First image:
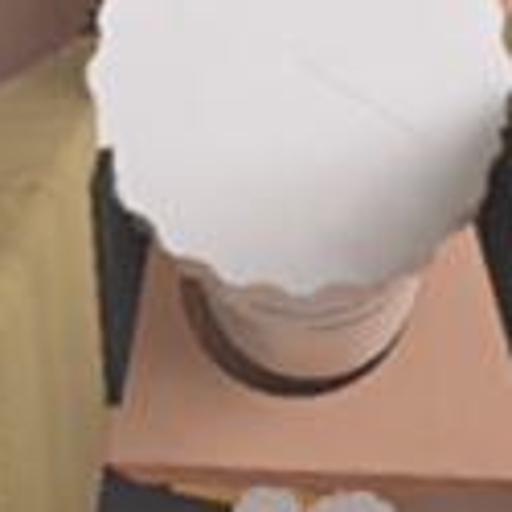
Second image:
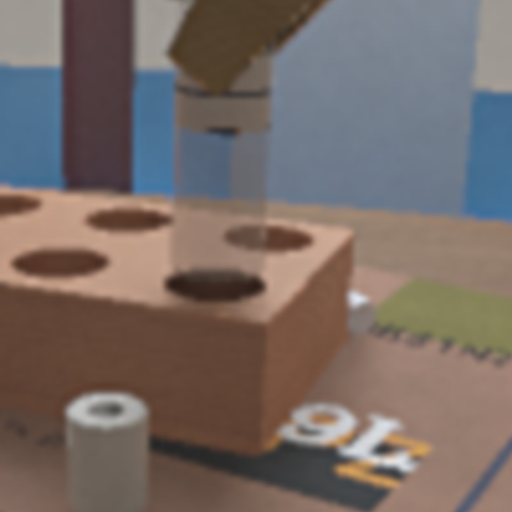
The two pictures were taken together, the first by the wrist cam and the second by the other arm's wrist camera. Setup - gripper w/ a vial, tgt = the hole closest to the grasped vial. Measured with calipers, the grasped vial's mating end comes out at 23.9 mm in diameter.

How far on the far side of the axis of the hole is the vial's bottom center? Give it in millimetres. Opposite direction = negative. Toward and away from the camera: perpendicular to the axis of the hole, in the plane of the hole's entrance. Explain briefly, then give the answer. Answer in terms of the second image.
Bottom at [217, 269], hole at [214, 284]
Gap along the axis ≈ 3.7 mm
Pushed straight in, it lands at [216, 282]
Its miss has a component of 2.0 px farther from the camera
Scale that way ≈ 1.27 px/mm
Offset = 2.0 / 1.27 = 1.6 mm
Final answer: +1.6

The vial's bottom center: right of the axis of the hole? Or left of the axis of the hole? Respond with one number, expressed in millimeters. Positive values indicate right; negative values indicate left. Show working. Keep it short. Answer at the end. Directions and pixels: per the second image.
Bottom at [217, 269], hole at [214, 284]
Gap along the axis ≈ 3.7 mm
Pushed straight in, it lands at [216, 282]
Its miss has a component of 2.0 px right
Scale that way ≈ 3.85 px/mm
Offset = 2.0 / 3.85 = 0.5 mm
Final answer: +0.5
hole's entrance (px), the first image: [296, 274]
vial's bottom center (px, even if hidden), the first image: [311, 268]
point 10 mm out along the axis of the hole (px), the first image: [295, 258]
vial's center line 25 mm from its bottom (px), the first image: [308, 224]
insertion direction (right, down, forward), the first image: [0.02, 0.43, 0.90]
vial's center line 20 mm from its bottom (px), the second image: [219, 194]
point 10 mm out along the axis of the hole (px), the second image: [215, 247]
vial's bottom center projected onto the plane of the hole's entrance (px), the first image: [311, 274]
